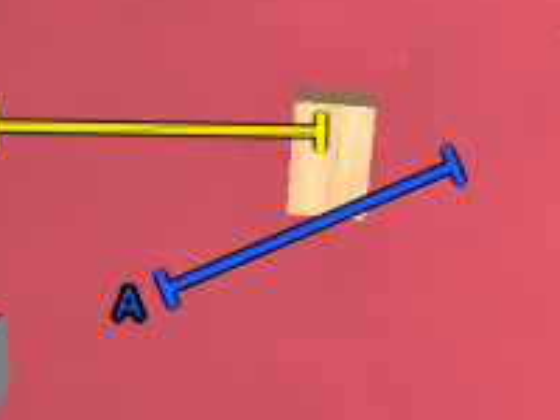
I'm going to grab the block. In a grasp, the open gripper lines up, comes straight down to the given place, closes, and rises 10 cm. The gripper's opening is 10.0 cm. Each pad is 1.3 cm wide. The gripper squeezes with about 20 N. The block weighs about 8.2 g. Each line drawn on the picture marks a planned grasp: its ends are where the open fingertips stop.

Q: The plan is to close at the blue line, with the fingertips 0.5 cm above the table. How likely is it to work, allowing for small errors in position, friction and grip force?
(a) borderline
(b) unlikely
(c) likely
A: b
